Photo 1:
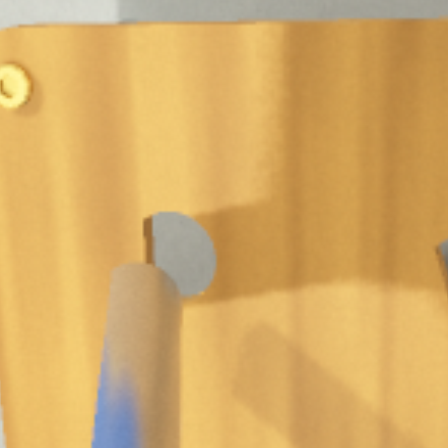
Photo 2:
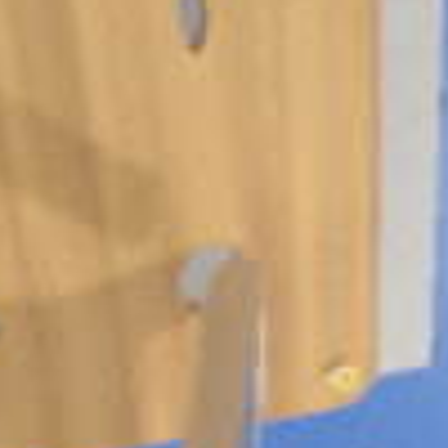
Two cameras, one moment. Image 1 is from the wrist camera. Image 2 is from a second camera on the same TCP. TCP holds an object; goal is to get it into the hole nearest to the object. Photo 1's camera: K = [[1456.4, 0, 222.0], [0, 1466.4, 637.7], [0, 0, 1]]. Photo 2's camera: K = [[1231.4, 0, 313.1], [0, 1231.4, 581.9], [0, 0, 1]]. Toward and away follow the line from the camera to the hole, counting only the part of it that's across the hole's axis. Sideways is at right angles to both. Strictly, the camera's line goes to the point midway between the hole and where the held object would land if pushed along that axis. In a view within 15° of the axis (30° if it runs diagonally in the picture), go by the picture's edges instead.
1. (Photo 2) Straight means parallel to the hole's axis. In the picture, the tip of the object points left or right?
right
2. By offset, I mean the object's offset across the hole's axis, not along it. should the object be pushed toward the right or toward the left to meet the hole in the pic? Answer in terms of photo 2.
toward the left
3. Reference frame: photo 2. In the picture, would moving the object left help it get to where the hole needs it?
Yes
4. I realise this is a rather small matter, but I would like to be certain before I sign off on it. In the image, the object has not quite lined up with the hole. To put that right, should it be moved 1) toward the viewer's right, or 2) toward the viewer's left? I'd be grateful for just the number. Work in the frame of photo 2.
2
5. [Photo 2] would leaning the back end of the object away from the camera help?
yes
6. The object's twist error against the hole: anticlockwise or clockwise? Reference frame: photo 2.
The twist error is clockwise.
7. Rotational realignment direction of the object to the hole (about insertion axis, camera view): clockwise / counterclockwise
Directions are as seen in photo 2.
counterclockwise
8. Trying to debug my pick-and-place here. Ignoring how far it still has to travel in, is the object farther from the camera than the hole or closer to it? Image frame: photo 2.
Closer
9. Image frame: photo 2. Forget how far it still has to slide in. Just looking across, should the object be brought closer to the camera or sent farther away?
farther away
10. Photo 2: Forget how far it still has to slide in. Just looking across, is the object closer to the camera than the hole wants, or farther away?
closer
